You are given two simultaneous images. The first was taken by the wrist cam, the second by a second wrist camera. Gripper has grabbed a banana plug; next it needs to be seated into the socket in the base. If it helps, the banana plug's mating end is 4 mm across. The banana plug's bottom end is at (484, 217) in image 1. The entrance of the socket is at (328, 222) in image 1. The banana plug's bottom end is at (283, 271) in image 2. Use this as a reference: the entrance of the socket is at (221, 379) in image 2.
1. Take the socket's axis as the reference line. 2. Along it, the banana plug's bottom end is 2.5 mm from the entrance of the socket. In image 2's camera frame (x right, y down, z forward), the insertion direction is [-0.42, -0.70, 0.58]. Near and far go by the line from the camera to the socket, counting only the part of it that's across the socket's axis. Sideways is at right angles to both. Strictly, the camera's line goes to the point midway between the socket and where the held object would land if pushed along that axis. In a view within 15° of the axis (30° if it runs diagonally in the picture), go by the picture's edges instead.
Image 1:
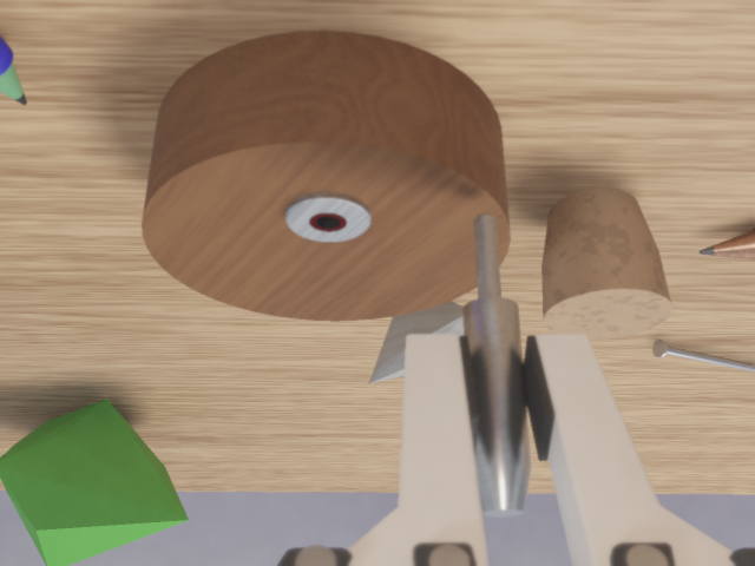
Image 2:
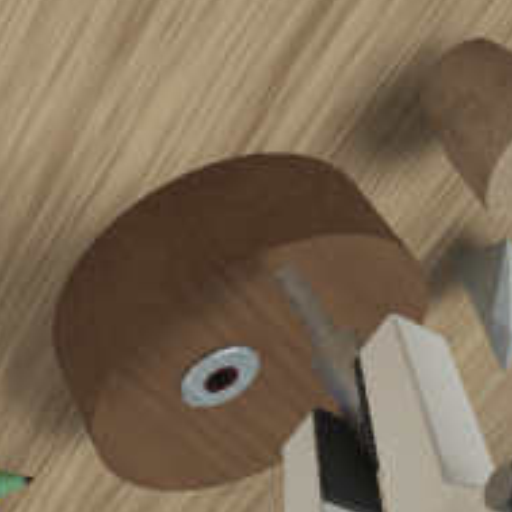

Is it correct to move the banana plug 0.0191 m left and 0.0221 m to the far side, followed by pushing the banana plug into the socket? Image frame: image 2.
Yes. It's already straight, so go ahead.

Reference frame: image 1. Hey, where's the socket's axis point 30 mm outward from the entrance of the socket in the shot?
(323, 373)

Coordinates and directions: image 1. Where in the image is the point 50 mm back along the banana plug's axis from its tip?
(502, 499)

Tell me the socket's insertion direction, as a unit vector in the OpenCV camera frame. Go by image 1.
[0.00, -0.90, 0.44]

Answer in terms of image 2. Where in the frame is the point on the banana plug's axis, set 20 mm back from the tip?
(343, 359)

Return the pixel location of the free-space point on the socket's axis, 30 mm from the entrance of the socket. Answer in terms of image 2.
(295, 509)

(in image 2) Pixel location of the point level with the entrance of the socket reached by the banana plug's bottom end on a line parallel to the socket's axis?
(276, 261)

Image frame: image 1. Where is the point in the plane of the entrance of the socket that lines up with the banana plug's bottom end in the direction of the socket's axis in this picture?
(483, 205)
